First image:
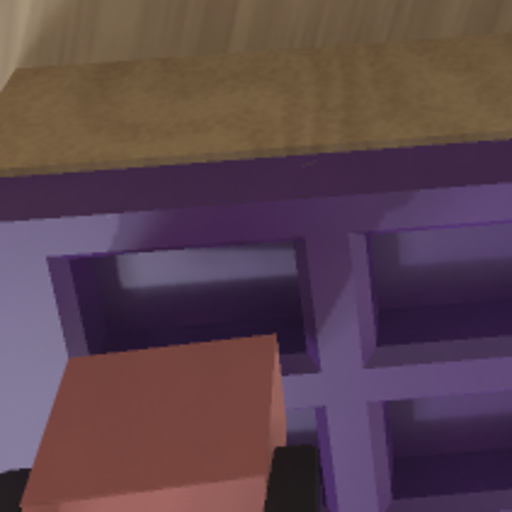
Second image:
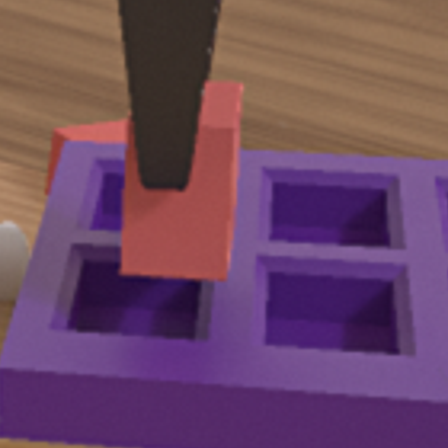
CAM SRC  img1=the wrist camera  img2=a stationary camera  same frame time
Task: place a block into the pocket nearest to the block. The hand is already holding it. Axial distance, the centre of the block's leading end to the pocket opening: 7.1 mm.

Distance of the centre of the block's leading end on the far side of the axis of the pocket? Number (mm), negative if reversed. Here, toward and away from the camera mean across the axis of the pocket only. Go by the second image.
-0.7
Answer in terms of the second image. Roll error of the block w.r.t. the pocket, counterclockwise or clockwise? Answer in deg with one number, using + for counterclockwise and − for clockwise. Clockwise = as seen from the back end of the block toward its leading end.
-1
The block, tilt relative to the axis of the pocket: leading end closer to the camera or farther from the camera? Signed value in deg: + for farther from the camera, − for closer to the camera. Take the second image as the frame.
-4
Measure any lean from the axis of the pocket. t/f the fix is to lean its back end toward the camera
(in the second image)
true
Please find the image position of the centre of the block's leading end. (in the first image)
(180, 390)
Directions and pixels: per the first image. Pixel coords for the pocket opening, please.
(188, 316)
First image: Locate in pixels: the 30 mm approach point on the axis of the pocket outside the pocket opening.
(134, 499)
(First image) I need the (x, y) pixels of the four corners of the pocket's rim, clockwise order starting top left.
(63, 267), (291, 249), (306, 362), (88, 381)
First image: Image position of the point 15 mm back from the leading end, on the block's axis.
(164, 482)
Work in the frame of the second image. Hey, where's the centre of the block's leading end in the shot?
(179, 250)
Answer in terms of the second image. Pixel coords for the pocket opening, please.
(136, 289)
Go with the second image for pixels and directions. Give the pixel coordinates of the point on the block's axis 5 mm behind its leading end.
(180, 218)
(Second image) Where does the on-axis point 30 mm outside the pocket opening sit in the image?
(143, 104)
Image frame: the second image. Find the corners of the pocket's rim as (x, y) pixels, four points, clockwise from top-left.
(82, 248), (204, 255), (195, 334), (63, 325)
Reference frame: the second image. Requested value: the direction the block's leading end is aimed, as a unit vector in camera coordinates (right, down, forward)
[0.01, 0.96, 0.29]
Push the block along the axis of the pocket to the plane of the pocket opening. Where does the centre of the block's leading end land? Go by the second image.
(177, 293)
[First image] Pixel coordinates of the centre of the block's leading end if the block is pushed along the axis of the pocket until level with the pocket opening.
(191, 352)
